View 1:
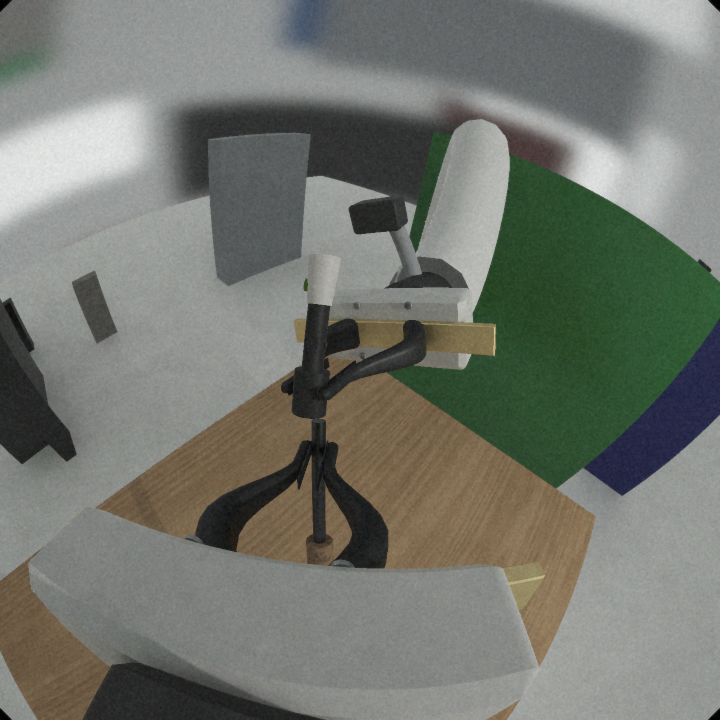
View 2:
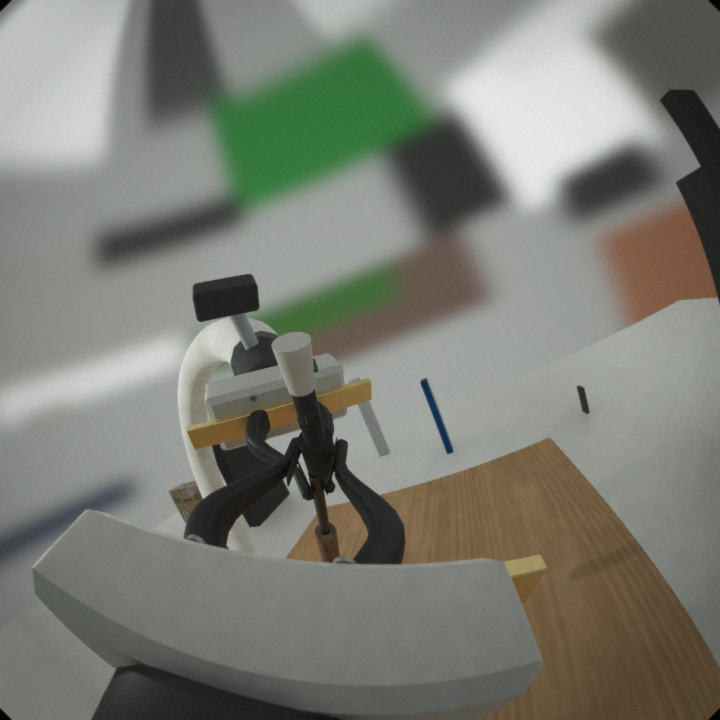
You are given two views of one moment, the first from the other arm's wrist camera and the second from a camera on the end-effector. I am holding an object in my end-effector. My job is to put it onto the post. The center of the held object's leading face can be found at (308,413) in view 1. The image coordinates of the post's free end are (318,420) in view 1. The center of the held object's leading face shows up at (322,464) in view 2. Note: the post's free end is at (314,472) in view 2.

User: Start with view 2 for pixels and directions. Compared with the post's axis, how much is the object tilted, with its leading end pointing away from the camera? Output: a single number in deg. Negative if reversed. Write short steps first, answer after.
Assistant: If it were straight, the object would be seen about 38° from end-on
It's seen about 39° from end-on
Its rear end leans 39 - 38 = 1° away from the camera, so its leading end points toward the camera
Answer: -1

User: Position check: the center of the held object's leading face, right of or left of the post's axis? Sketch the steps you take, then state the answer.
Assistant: Leading end at (322,464), post at (314,472)
Gap along the axis ≈ 3.3 mm
Pushed straight on, it lands at (322,469)
Its miss has a component of 8.6 px right
Scale that way ≈ 2.11 px/mm
Offset = 8.6 / 2.11 = 4.1 mm
Answer: Right

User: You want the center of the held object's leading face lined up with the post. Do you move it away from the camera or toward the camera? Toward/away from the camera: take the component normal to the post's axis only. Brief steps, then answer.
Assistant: View 2: leading end at (322,464), post at (314,472)
View 1: leading end at (308,413), post at (318,420)
Let g be the gap along the axis, d the offset away from view 2's camera, and s the offset to the right in view 2
s ≈ 4.1 mm
In view 2 it looks 3.1 mm out along the axis: 0.59 g + 0.8 d - 0.02 s = 3.1
In view 1 it looks 3.2 mm out along the axis: 0.96 g - 0.26 d + 0.11 s = 3.2
Solving: g = 3.3 mm, d = 1.6 mm
Answer: Toward

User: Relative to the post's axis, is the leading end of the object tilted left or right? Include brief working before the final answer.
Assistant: Leading end at (322,464)
50 mm back along its center line: (300,379)
If it were straight, that would be at (312,379)
The difference has a component of 12.3 px left
At about 2.74 px/mm, that's 12.3 / 2.74 = 4.5 mm
Its rear end leans asin(4.5 / 50) = 5° that way, so its leading end points right
Answer: Right
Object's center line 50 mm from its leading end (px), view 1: (320,295)
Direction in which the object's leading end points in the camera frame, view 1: [-0.12, 0.98, 0.14]
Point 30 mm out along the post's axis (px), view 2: (307,429)
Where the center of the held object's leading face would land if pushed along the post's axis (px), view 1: (308,420)

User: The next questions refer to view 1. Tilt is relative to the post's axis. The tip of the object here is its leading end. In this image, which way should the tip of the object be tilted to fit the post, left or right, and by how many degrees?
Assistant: Right, 4 degrees

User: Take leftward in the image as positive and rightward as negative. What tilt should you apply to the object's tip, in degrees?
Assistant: -4°
